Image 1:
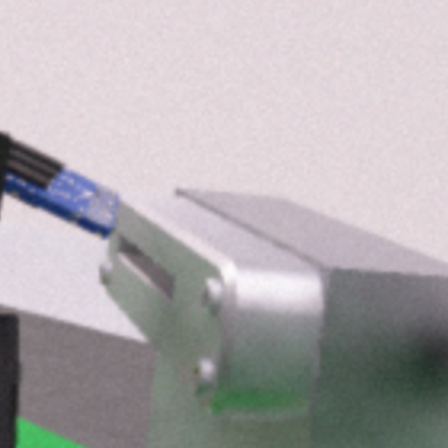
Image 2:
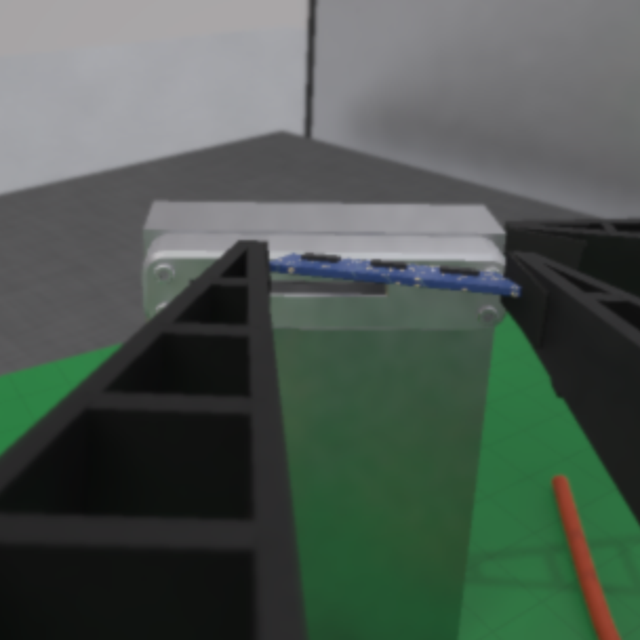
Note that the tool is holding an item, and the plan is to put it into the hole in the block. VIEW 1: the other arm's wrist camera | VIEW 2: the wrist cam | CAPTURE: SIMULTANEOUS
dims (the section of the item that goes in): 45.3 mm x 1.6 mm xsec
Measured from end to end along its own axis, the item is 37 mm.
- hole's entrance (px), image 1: [142, 265]
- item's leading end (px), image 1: [114, 215]
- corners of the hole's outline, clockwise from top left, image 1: [119, 235], [173, 281], [171, 302], [117, 252]
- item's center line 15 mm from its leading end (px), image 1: [20, 169]
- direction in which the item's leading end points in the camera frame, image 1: [0.90, 0.44, -0.01]
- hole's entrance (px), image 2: [288, 288]
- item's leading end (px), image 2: [392, 265]
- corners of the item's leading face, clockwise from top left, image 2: [294, 253], [495, 272], [494, 279], [294, 260]
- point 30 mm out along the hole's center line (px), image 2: [293, 352]
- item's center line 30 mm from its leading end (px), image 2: [390, 276]
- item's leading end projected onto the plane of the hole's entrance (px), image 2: [386, 249]
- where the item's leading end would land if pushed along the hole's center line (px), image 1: [179, 220]

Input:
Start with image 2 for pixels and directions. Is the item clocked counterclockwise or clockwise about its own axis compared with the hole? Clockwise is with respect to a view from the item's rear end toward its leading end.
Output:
clockwise

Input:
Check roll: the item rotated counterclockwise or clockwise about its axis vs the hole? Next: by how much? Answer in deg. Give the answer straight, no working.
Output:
clockwise, 2.3°

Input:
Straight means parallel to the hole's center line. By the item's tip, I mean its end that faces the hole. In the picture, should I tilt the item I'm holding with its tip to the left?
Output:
Yes

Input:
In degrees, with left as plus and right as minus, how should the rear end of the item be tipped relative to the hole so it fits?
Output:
-5.4°

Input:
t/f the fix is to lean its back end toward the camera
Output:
false

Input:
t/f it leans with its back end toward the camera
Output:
true

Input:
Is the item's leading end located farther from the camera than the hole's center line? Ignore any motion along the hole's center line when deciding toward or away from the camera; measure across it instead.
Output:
no

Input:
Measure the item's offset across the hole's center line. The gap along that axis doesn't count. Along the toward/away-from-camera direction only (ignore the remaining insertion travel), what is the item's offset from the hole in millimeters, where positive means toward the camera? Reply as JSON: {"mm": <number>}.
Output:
{"mm": 4.6}

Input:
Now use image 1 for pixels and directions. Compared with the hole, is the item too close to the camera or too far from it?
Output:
Too close

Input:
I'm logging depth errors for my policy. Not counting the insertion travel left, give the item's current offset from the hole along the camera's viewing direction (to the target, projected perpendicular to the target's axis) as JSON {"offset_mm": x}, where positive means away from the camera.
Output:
{"offset_mm": -23.9}

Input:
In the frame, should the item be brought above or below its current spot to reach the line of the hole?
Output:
Below

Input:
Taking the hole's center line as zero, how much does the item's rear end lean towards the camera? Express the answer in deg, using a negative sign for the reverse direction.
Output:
-8.2

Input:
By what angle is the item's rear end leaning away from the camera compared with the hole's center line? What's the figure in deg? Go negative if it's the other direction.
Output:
+8.2

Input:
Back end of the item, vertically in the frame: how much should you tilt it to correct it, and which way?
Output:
21.2°, down

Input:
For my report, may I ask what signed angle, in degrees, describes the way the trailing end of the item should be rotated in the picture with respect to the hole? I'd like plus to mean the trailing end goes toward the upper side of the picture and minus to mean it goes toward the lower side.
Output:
-21.2°
